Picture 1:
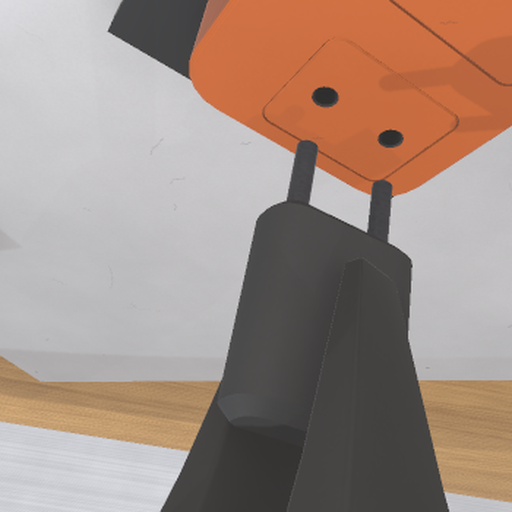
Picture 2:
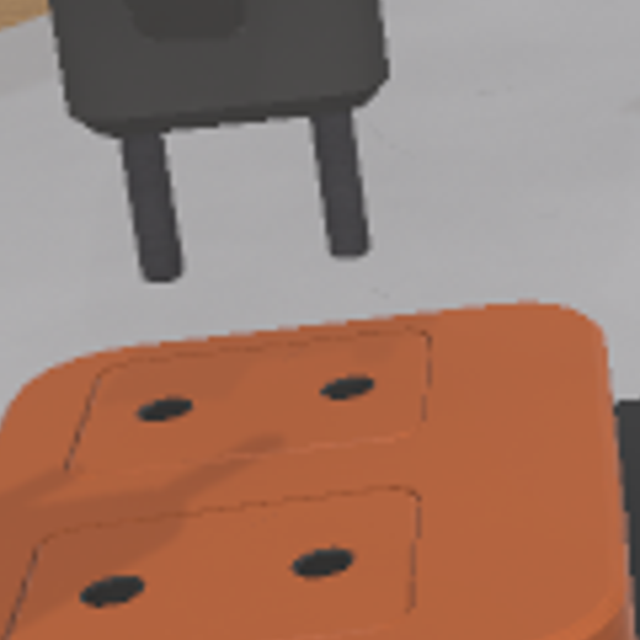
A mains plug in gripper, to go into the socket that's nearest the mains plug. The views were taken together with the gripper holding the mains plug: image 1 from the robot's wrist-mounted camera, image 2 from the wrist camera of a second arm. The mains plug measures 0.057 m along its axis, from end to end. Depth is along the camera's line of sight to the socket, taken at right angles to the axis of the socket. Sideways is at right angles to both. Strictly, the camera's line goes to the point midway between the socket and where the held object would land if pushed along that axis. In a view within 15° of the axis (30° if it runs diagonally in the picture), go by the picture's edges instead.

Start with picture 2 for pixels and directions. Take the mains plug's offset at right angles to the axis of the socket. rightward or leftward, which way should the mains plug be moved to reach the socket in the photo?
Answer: leftward

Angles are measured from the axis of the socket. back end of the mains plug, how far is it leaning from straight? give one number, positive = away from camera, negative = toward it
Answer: +4°
